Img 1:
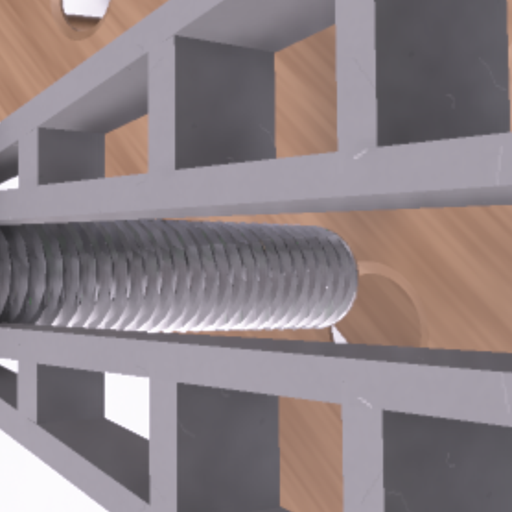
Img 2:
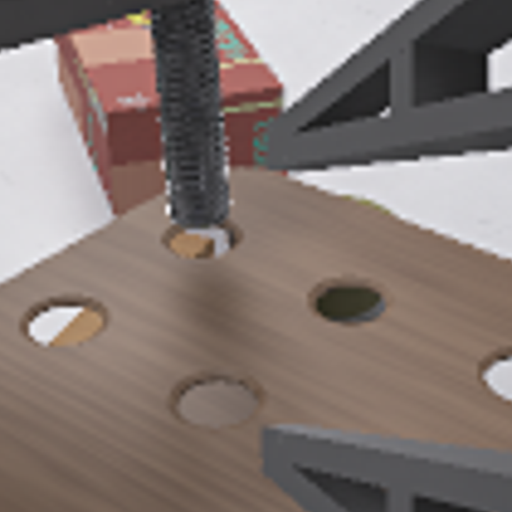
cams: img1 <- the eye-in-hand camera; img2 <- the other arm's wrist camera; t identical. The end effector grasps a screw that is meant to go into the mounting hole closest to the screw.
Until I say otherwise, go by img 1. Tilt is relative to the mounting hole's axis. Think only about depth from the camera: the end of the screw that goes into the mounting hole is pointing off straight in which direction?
Away from the camera

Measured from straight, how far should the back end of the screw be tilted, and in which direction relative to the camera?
2°, away from the camera

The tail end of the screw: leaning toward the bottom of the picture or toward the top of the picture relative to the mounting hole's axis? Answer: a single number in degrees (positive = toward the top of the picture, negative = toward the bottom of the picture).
+2

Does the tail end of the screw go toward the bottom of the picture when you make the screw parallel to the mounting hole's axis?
yes
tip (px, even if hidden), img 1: [318, 276]
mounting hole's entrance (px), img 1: [368, 328]
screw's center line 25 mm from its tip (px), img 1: [205, 275]
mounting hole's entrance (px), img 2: [202, 237]
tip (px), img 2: [200, 214]
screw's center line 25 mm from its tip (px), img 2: [192, 128]
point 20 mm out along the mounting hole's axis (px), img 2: [199, 170]
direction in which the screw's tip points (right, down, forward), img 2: [0.03, 0.85, 0.53]
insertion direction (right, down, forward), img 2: [0.01, 0.87, 0.49]
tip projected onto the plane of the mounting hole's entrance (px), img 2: [202, 254]
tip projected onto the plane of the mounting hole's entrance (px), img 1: [368, 274]

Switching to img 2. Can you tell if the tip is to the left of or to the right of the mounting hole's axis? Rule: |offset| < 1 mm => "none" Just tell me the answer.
none
